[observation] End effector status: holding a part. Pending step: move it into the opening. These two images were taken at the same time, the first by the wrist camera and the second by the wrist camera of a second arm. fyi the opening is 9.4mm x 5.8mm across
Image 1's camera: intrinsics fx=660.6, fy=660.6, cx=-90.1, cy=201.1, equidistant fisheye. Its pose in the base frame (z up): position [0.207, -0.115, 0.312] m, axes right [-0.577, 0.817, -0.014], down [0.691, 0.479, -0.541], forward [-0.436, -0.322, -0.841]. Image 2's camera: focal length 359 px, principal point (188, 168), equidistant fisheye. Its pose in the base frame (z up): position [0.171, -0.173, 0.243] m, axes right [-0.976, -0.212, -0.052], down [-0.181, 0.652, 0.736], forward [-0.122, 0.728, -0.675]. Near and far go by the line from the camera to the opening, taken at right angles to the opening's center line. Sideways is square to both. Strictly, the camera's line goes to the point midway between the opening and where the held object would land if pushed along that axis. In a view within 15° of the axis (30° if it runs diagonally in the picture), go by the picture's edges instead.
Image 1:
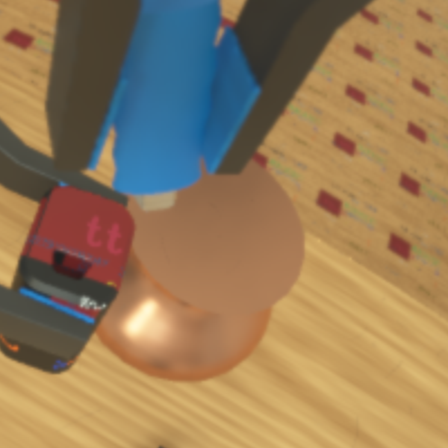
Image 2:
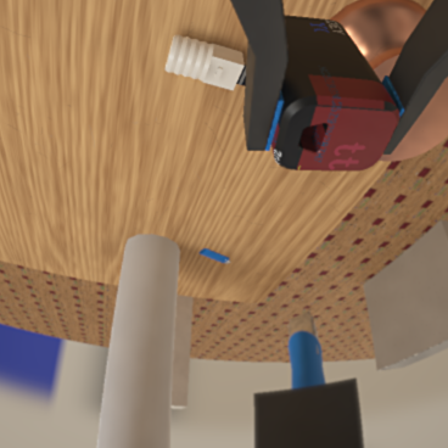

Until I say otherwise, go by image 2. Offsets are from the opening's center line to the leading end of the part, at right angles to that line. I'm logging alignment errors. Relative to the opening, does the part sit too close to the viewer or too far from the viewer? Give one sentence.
It sits too far from the viewer.
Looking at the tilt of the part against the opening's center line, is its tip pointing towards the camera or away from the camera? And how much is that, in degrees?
away, 15°
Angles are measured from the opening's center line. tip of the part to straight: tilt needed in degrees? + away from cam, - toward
-15°
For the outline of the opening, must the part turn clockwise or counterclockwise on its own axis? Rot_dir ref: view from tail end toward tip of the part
clockwise
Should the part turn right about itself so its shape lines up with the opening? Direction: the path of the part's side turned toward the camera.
yes
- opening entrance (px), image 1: (70, 264)
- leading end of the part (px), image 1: (155, 200)
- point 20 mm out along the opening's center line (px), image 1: (91, 215)
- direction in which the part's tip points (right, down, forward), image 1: [0.25, 0.57, 0.78]
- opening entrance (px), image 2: (312, 138)
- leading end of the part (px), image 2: (302, 322)
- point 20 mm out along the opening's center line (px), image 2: (333, 209)
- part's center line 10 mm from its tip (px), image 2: (307, 370)
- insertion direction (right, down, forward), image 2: [0.02, -0.74, 0.67]
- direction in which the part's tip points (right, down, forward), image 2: [0.09, -0.55, 0.83]
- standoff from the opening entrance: 40 mm
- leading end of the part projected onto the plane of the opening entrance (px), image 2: (276, 163)
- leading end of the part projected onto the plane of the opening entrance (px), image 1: (97, 304)
